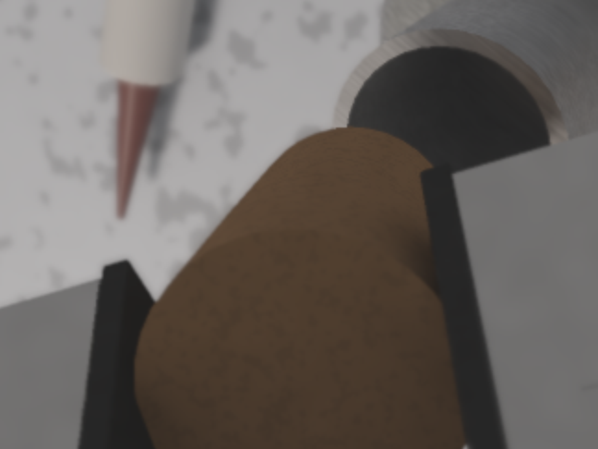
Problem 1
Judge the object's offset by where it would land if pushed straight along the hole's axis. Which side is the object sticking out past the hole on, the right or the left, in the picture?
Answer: left

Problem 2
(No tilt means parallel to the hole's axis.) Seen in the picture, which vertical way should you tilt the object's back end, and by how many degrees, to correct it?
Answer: Down, 7°

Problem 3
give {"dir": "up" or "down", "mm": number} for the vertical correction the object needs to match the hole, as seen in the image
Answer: {"dir": "up", "mm": 4.4}

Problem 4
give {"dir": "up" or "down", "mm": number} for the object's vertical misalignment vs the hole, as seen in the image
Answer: {"dir": "down", "mm": 4.4}

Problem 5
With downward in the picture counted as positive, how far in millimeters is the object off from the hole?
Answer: +4.4 mm

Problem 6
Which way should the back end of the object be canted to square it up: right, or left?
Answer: It should be canted left.

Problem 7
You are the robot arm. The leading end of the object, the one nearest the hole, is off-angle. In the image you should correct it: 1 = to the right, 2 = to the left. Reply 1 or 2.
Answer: 1
